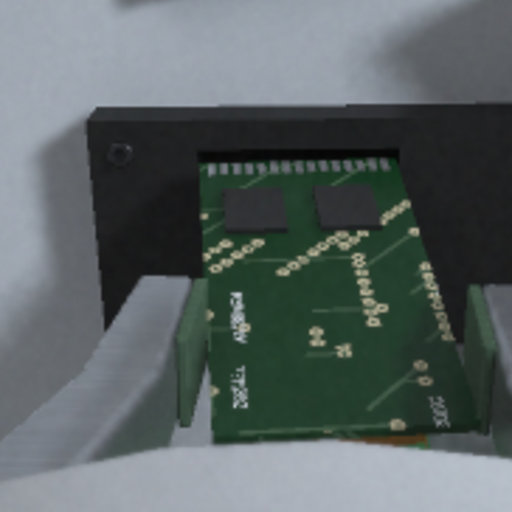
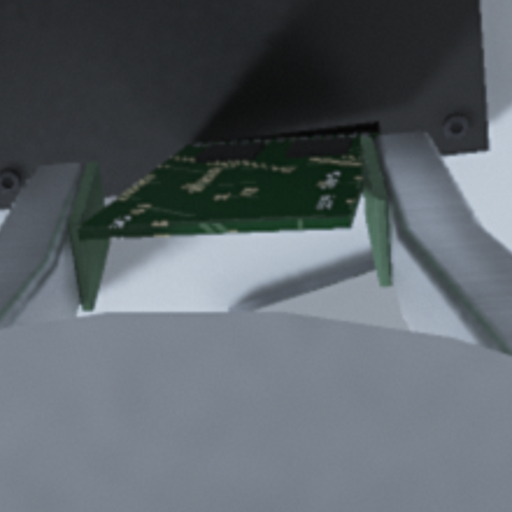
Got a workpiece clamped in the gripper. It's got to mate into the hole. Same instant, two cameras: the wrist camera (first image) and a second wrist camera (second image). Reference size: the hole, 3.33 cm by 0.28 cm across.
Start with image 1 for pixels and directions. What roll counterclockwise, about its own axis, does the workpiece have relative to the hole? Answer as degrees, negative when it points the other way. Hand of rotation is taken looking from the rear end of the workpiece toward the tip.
-2
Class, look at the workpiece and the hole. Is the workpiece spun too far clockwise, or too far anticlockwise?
clockwise
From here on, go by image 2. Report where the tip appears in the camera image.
(282, 143)
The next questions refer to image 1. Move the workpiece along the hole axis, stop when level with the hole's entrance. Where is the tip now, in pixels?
(298, 160)
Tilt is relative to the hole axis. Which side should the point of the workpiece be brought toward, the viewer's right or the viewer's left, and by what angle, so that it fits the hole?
The viewer's right, 9°
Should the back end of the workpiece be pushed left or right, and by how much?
Left, 9°
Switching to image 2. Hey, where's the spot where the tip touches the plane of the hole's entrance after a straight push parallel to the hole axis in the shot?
(281, 138)
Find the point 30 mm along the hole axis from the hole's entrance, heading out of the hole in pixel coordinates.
(287, 212)
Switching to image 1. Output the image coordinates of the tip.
(297, 164)
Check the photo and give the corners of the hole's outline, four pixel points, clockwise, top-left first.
(196, 150), (399, 148), (399, 164), (197, 166)
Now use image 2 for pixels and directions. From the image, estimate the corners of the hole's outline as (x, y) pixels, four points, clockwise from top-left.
(184, 145), (379, 120), (381, 136), (187, 160)
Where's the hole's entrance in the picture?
(282, 140)
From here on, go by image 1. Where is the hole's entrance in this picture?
(297, 157)
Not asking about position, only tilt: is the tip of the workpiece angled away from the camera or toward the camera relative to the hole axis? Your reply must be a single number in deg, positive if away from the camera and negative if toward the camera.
-12
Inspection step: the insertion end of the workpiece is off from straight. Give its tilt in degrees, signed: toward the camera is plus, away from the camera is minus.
12°
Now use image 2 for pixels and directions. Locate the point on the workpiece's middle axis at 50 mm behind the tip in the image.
(233, 202)
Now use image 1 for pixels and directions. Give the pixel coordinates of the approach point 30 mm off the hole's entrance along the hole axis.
(289, 217)
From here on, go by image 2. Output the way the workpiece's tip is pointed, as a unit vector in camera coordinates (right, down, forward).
[0.18, -0.16, 0.97]
